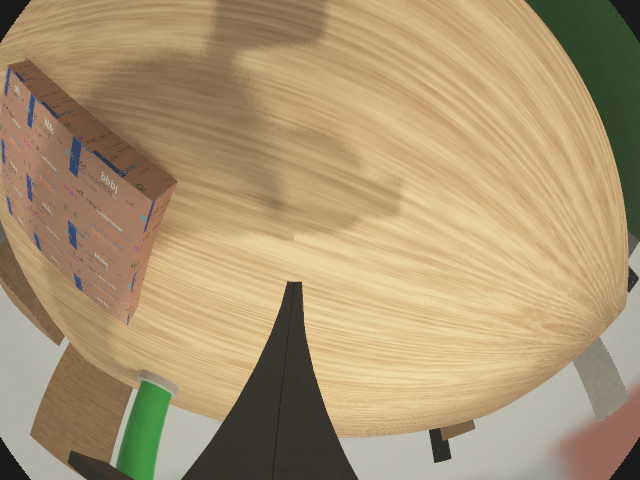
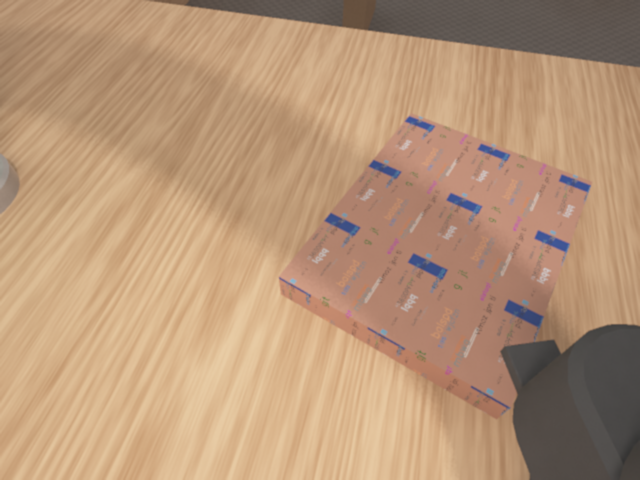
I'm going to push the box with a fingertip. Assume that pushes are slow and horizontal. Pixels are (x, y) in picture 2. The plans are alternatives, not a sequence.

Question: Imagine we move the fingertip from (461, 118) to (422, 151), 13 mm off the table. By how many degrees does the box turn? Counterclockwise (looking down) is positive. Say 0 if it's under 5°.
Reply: 10

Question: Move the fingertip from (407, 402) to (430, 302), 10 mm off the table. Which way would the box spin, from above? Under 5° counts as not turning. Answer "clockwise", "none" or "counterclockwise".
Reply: none

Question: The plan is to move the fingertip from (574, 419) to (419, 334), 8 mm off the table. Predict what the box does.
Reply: It slides, and turns clockwise by about 25° (seen from above).

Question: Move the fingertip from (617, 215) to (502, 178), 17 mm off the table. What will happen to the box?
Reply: It slides, and turns counterclockwise by about 25° (seen from above).

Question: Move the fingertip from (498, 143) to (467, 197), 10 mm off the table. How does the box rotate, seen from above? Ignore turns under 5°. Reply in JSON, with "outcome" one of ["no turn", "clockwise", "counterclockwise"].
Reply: {"outcome": "no turn"}

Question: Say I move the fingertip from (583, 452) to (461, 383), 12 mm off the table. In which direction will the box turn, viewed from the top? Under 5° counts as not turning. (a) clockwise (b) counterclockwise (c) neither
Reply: a

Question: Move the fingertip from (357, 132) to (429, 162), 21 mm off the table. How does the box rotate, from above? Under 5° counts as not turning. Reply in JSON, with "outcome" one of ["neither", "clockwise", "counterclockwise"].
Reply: {"outcome": "clockwise"}

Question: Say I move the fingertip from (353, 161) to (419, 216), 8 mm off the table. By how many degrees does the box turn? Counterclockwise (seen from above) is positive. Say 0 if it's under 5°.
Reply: 0

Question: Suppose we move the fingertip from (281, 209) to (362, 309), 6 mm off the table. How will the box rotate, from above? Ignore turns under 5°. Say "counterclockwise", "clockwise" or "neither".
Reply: counterclockwise

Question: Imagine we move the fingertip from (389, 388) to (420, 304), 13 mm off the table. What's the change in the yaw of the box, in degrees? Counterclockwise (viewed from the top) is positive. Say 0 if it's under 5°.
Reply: 0
